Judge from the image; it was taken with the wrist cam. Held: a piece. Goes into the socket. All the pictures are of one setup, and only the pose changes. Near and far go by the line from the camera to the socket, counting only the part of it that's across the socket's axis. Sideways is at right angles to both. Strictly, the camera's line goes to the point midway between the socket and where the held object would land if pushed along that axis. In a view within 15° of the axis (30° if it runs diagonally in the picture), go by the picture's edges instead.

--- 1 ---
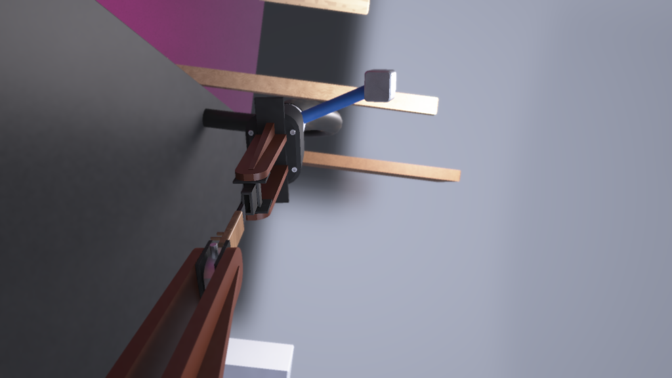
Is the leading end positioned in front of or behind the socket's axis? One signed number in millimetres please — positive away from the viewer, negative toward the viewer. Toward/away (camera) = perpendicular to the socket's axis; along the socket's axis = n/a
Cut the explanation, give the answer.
0

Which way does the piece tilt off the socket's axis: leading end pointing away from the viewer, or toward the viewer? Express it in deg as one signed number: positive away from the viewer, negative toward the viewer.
0.0

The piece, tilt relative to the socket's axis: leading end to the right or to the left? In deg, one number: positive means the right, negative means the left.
0.0
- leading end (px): [243, 211]
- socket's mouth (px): [247, 203]
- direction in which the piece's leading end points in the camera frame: [-0.02, -0.37, 0.93]

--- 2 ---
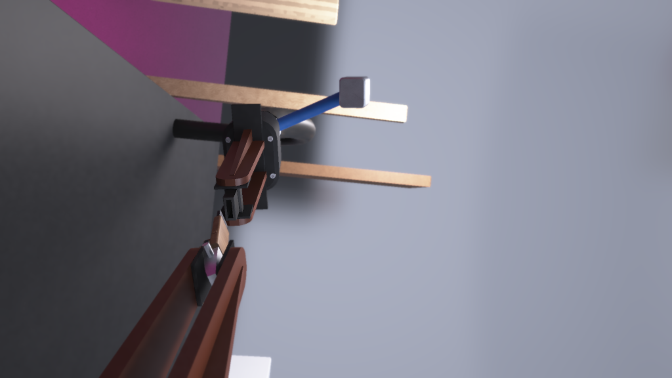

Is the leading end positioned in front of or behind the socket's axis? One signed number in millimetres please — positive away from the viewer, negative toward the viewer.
2

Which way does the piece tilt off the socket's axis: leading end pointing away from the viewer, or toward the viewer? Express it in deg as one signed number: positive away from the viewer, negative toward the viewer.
5.2

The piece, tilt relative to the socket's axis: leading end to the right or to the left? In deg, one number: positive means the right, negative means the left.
-5.7
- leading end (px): [222, 217]
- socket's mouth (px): [229, 209]
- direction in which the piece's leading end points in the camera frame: [-0.22, -0.30, 0.93]

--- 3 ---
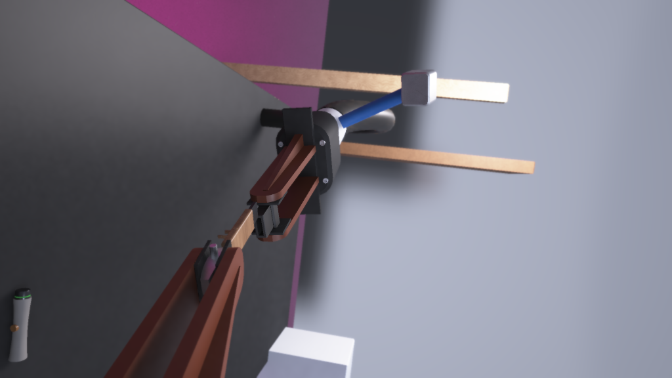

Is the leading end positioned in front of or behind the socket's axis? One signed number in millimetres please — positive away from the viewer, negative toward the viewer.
-10

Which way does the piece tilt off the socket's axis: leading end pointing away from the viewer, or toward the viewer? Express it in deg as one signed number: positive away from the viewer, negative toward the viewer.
1.3

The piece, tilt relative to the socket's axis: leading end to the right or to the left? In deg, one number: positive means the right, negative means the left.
-1.8
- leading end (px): [256, 208]
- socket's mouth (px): [259, 226]
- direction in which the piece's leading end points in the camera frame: [0.10, -0.39, 0.91]

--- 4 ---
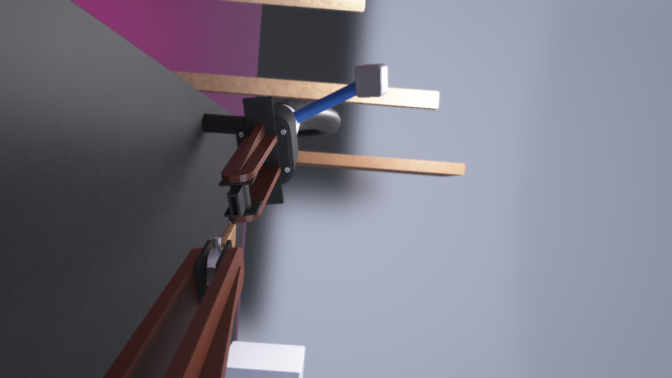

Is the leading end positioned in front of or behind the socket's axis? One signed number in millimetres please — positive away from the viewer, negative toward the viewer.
9

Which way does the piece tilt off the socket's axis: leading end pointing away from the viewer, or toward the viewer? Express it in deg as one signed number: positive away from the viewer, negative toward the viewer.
13.0
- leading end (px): [234, 228]
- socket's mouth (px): [234, 206]
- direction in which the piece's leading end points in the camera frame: [-0.12, -0.17, 0.98]

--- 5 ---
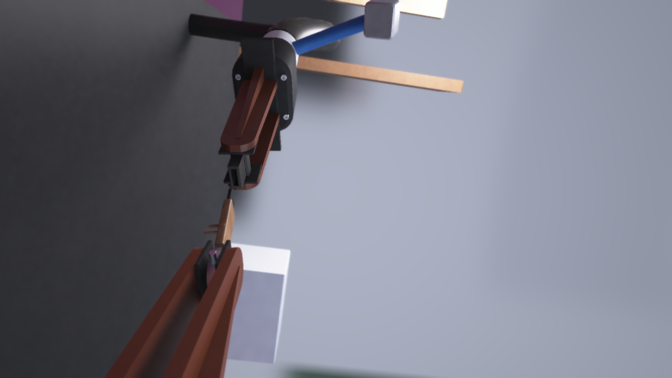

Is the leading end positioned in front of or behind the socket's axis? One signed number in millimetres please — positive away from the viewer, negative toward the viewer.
6

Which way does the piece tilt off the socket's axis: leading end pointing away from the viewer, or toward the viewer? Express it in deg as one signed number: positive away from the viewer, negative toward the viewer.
4.0

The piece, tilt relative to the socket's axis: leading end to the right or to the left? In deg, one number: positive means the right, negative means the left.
-4.2
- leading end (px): [231, 194]
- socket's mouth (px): [234, 177]
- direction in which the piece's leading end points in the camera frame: [-0.11, -0.55, 0.83]

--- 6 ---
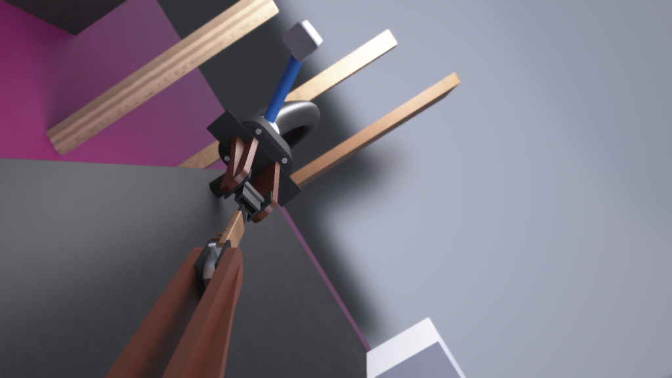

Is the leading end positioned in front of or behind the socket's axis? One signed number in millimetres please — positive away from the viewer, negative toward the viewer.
1

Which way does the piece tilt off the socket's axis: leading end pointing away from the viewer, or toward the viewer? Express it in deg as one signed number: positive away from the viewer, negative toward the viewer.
-4.9

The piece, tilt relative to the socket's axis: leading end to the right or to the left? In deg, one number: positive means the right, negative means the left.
6.8
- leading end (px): [243, 211]
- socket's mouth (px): [247, 205]
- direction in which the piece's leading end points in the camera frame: [-0.02, -0.37, 0.93]

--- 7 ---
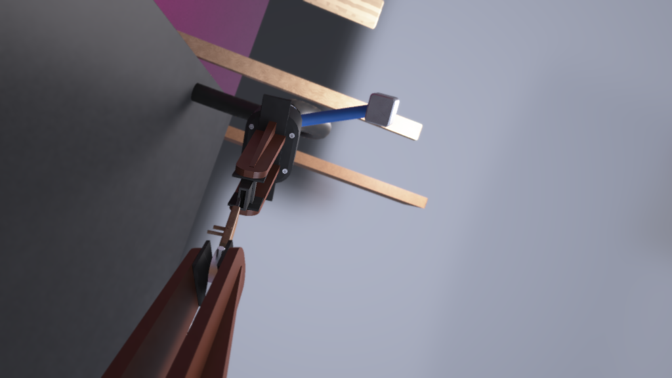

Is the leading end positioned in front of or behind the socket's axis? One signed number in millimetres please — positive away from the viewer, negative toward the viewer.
-5

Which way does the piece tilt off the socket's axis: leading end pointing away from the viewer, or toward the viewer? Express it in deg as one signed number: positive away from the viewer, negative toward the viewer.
-3.1

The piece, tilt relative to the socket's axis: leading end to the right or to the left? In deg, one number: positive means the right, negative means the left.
-4.7
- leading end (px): [238, 204]
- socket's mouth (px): [242, 199]
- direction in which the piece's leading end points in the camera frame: [-0.07, -0.44, 0.89]

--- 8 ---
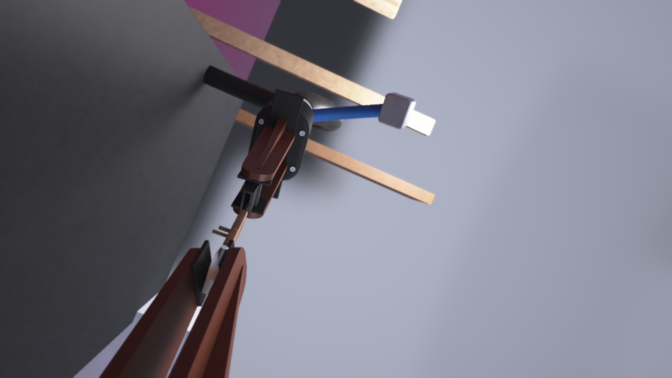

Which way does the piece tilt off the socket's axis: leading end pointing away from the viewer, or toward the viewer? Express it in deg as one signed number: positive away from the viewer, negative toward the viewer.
1.2

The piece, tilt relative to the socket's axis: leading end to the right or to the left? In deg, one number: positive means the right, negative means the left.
-0.4
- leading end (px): [246, 209]
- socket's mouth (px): [246, 202]
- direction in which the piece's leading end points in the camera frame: [0.00, -0.38, 0.92]
